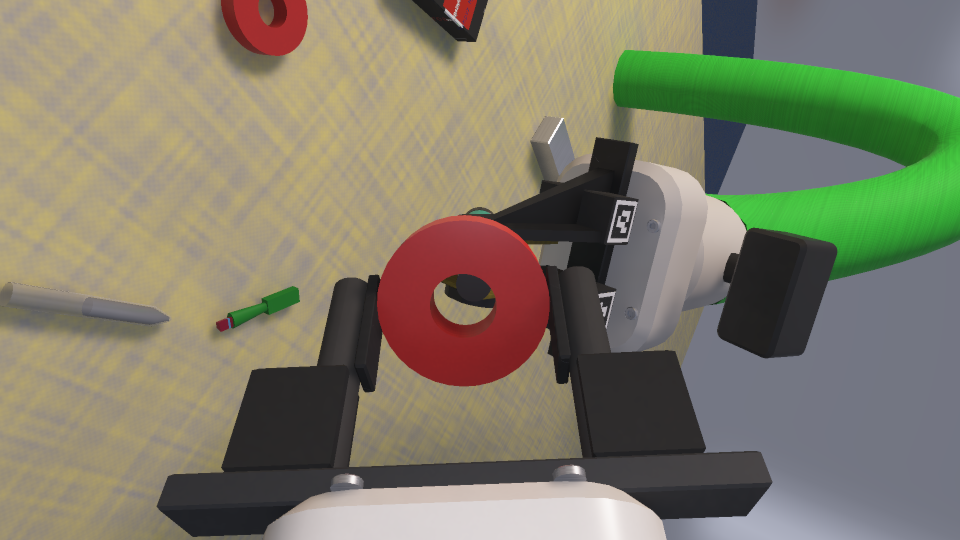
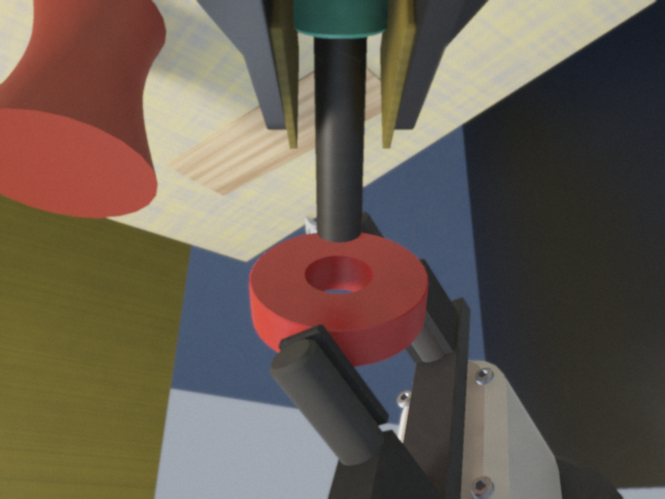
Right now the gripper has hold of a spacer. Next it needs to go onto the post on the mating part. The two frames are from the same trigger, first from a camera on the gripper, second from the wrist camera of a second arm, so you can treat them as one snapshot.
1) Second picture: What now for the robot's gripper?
It's lined up and straight, so slide it straight on.
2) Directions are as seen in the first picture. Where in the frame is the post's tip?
(473, 284)
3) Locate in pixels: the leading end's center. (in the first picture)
(464, 295)
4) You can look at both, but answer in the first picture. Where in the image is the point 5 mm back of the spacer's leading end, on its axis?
(464, 301)
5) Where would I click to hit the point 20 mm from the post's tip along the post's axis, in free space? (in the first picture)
(471, 307)
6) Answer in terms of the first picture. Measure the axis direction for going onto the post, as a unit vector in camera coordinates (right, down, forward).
[0.01, -0.22, 0.97]
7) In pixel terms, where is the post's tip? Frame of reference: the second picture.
(339, 231)
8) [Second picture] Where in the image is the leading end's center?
(338, 273)
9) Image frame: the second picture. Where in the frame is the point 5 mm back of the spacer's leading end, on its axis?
(338, 292)
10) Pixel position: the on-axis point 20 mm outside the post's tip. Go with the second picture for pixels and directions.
(338, 311)
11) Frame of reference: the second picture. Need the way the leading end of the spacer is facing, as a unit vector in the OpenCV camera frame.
[0.00, -0.86, -0.52]
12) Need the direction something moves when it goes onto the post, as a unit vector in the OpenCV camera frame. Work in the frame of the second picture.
[0.00, -0.86, -0.52]
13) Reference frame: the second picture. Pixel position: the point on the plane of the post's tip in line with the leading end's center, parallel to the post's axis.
(339, 226)
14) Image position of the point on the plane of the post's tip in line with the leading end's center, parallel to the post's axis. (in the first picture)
(466, 283)
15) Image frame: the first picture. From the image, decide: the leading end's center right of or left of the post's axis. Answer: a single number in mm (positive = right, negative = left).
-2
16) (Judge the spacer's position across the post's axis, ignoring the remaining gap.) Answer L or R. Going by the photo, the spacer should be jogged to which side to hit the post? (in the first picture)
R
